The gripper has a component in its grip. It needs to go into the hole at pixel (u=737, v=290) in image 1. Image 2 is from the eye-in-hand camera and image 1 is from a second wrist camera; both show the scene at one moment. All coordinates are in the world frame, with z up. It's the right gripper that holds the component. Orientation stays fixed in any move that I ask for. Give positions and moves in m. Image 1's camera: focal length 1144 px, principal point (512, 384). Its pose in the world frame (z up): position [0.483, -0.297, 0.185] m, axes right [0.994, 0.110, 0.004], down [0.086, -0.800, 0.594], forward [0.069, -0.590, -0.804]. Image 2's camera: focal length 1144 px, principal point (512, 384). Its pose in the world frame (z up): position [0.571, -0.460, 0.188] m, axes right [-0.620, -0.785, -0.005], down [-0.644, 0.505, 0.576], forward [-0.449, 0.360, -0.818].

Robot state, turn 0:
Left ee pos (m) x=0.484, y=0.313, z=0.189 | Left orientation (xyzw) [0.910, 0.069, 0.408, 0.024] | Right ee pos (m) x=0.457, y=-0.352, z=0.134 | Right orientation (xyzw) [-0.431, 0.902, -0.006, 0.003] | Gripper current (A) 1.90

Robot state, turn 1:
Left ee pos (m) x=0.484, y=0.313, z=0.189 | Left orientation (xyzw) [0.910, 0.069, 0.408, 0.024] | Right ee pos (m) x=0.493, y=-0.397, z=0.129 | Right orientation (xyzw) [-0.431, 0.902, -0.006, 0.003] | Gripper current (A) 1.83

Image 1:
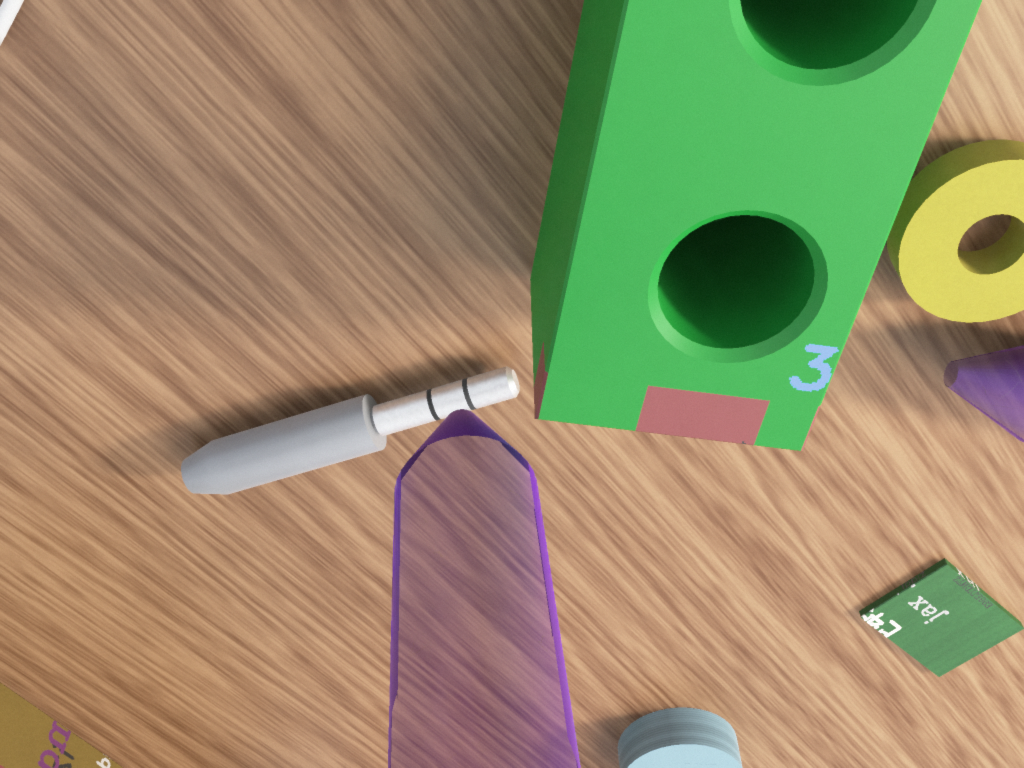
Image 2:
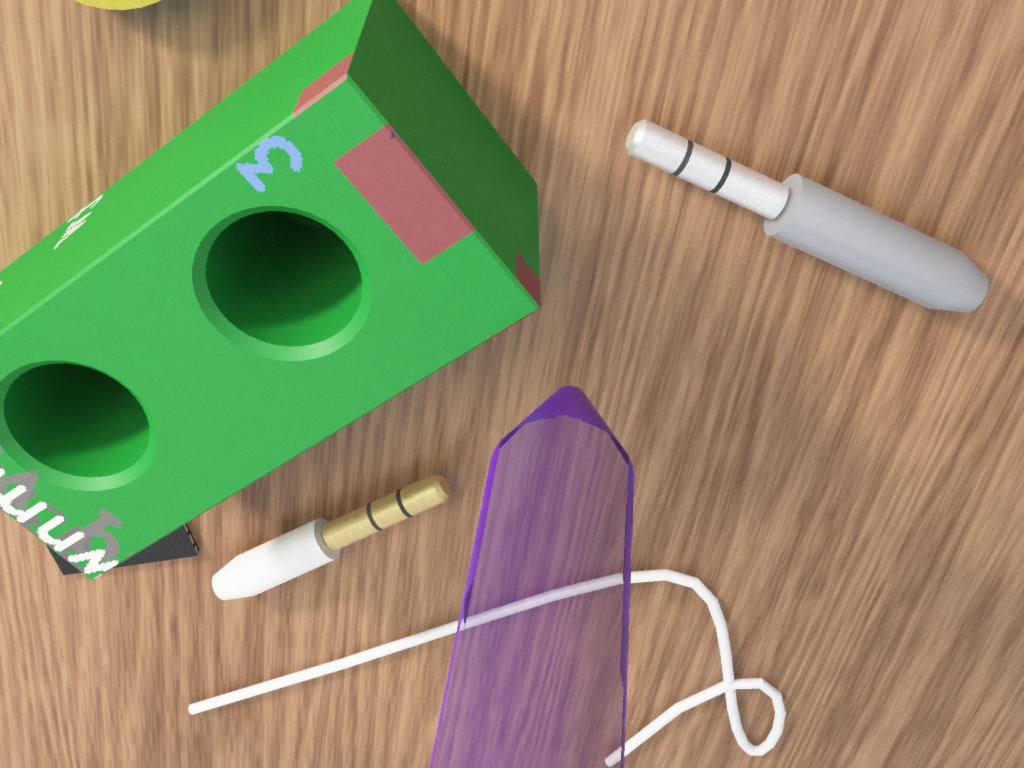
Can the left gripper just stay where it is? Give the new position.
x=0.484, y=0.313, z=0.189
